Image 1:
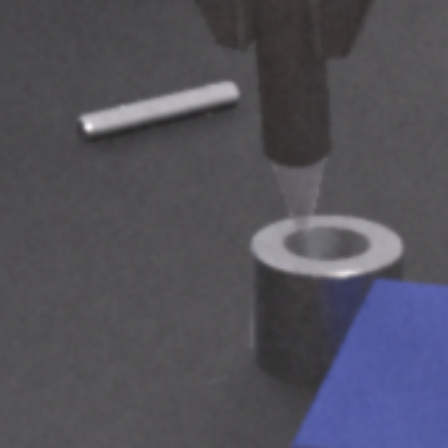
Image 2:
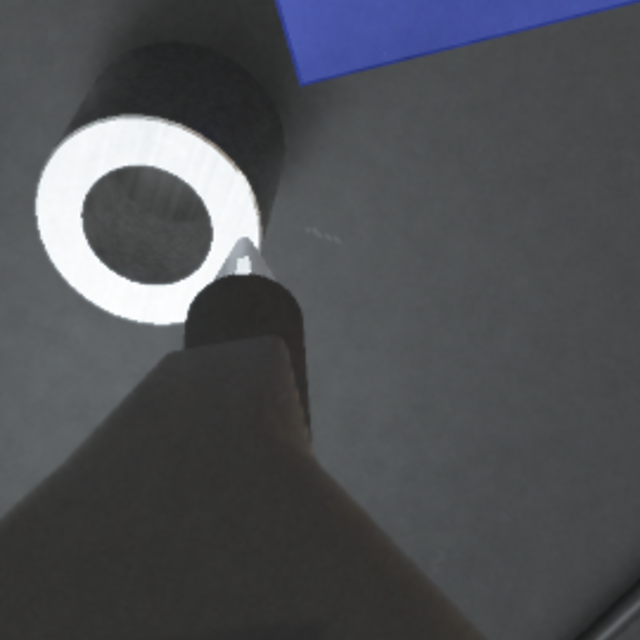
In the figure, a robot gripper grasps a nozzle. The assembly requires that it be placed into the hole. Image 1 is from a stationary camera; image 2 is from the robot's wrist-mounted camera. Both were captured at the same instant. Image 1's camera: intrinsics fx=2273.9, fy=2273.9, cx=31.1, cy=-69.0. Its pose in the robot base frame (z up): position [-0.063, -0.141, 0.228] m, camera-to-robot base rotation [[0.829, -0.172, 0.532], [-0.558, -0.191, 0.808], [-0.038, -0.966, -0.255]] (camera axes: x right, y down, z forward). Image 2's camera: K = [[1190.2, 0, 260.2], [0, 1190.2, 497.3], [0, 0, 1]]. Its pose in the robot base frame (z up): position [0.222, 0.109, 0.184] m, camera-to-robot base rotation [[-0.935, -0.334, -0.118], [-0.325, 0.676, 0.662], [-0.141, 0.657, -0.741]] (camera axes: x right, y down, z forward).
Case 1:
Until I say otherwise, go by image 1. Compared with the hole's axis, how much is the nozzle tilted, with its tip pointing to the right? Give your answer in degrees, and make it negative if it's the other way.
+3
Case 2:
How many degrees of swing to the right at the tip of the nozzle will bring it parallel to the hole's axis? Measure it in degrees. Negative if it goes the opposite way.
-3
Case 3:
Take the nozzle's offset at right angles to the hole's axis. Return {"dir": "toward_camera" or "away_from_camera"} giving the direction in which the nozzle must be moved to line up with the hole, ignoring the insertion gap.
{"dir": "away_from_camera"}
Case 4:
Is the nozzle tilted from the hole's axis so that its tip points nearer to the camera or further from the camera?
Further
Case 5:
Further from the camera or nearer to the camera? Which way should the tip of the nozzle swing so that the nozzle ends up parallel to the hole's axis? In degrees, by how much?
Nearer, 8°
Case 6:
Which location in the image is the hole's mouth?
(326,243)
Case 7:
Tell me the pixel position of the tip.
(302,234)
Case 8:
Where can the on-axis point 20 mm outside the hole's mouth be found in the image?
(326,153)
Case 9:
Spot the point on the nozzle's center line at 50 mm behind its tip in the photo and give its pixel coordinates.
(288,11)
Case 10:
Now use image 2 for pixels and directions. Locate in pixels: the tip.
(244,244)
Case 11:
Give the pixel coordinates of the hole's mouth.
(146,227)
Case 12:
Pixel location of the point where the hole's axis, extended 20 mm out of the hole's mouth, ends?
(112,306)
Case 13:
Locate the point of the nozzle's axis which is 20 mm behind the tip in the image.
(244,326)
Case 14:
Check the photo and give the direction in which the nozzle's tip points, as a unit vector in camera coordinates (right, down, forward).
[-0.01, -0.64, 0.77]
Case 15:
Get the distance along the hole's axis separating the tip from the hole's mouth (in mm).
8 mm
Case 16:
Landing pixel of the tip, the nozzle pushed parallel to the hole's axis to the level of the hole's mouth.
(253,215)
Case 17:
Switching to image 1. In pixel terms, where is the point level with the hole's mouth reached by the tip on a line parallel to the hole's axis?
(303,270)
